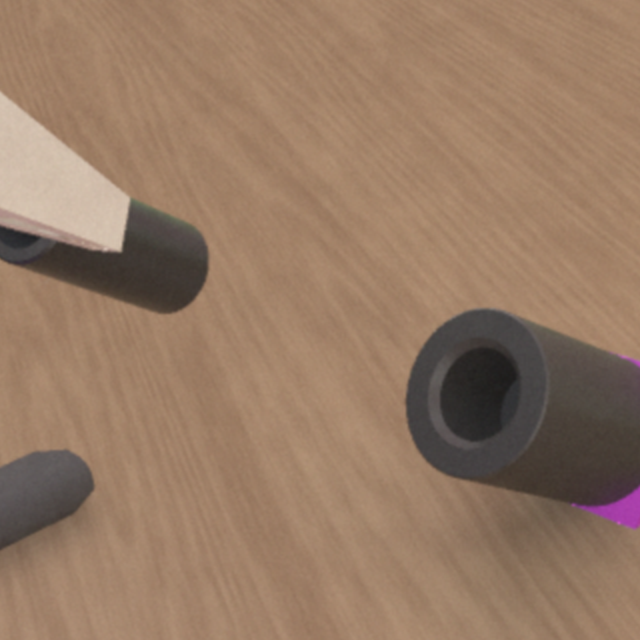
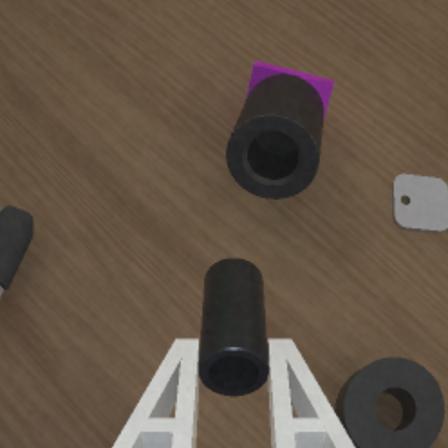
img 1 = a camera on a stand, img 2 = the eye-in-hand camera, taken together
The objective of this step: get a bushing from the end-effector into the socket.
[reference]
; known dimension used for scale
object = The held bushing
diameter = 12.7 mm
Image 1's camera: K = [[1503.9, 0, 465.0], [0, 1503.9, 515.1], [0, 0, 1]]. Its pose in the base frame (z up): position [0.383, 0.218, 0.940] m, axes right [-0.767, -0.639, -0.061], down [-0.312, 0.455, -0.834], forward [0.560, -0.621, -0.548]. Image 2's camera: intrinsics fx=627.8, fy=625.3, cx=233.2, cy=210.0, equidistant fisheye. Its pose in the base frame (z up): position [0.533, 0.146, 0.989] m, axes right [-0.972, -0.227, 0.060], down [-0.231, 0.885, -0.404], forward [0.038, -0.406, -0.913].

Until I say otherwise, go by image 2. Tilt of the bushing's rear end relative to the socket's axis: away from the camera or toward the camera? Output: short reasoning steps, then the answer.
Tip at x=233, y=282
20 mm back along its center line: x=233, y=344
If it were straight, that would be at x=216, y=344
The difference has a component of 2.8 px toward the camera
At about 3.82 px/mm, that's 2.8 / 3.82 = 0.7 mm
Its rear end leans asin(0.7 / 20) = 2° that way, so its tip points away from the camera
Final answer: toward
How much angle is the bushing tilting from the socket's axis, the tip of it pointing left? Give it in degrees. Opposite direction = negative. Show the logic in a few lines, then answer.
Tip at x=233, y=282
20 mm back along its center line: x=233, y=344
If it were straight, that would be at x=216, y=344
The difference has a component of 17.0 px right
At about 5.31 px/mm, that's 17.0 / 5.31 = 3.2 mm
Its rear end leans asin(3.2 / 20) = 9° that way, so its tip points left
Final answer: +9
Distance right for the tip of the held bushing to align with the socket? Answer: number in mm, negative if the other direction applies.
+1.2
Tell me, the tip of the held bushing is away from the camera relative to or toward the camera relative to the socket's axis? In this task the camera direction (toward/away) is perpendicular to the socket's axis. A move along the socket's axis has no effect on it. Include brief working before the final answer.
Image 2: tip at x=233, y=282, socket at x=272, y=158
Image 1: tip at x=169, y=266, socket at x=473, y=392
Let g be the gap along the axis, d the offset away from image 2's camera, and s the offset to the right in image 2
s ≈ -1.2 mm
In image 2 it looks 27.6 mm out along the axis: 0.44 g + 0.9 d + 0.01 s = 27.6
In image 1 it looks 43.1 mm out along the axis: 0.59 g + 0.05 d - 0.81 s = 43.1
Solving: g = 71.8 mm, d = -4.4 mm
Final answer: toward
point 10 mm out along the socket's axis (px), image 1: x=439, y=382
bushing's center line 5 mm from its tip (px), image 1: x=145, y=257
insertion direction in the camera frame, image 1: [0.57, 0.11, 0.82]
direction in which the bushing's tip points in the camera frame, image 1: [0.43, 0.08, 0.90]
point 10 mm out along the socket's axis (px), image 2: x=268, y=172
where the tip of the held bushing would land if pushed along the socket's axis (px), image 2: x=271, y=146
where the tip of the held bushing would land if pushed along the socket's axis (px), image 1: x=476, y=368
